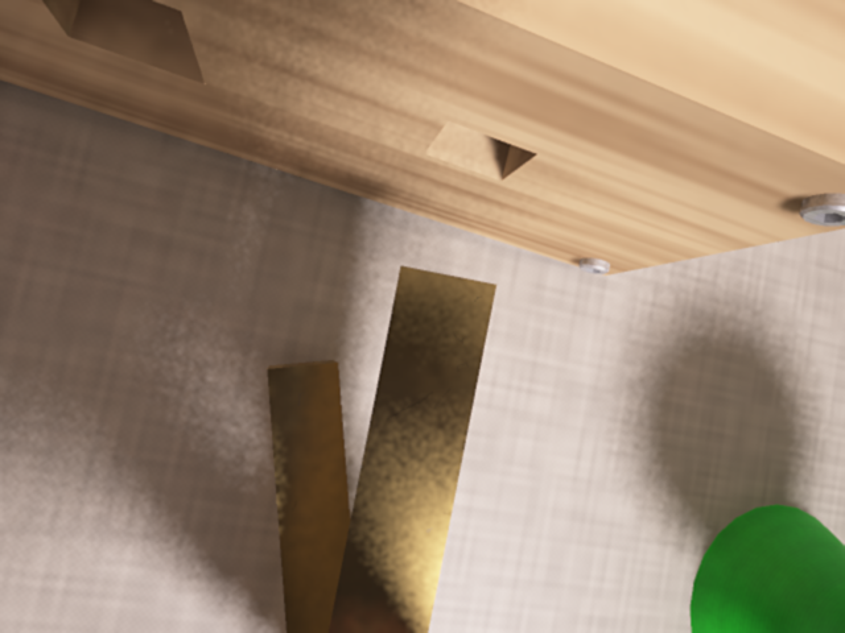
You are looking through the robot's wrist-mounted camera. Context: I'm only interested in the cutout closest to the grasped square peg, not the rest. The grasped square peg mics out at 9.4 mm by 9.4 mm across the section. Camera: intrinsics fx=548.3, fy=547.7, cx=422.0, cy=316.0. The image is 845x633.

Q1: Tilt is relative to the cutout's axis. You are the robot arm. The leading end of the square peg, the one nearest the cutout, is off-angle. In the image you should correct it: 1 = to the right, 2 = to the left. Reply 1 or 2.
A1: 1

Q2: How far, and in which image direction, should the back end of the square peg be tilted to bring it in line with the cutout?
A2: 3° to the left

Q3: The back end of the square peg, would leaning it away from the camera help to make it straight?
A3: No

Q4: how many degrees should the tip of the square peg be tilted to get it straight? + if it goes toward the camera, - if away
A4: -6°
